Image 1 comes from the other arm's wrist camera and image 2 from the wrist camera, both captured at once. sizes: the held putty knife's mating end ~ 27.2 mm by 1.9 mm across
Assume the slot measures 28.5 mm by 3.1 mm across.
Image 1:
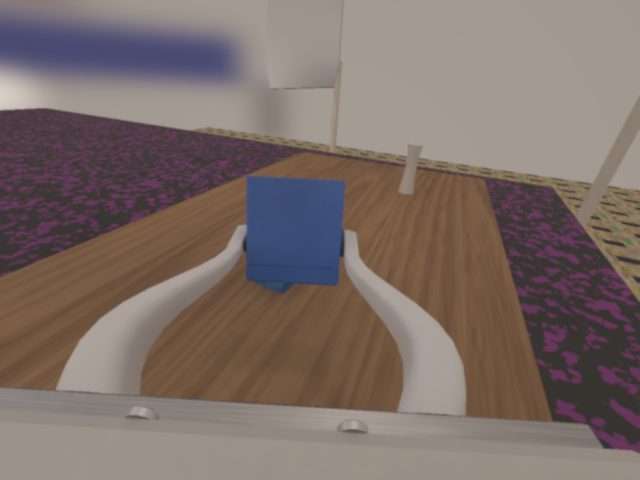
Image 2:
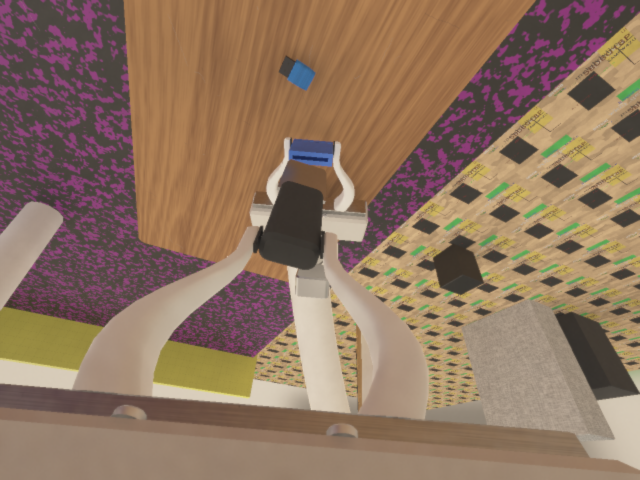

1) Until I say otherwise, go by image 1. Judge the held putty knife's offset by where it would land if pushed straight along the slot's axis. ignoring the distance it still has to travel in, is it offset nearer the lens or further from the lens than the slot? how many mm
further from the lens, 5.4 mm

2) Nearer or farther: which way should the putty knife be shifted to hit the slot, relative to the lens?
Nearer
